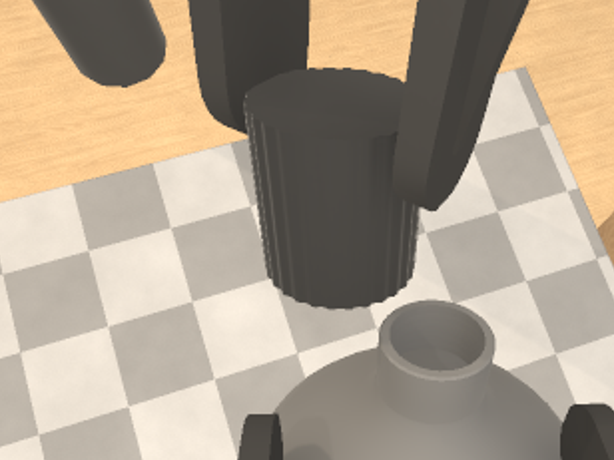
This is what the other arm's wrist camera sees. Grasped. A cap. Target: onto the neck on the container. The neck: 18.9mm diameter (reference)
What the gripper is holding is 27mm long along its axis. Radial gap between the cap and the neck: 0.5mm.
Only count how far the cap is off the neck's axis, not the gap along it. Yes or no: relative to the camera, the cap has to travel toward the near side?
Yes

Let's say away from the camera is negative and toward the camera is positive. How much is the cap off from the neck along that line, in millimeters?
-11.3 mm

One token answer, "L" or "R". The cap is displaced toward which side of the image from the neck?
L

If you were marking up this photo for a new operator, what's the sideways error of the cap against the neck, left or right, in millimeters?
Left, 16.4 mm
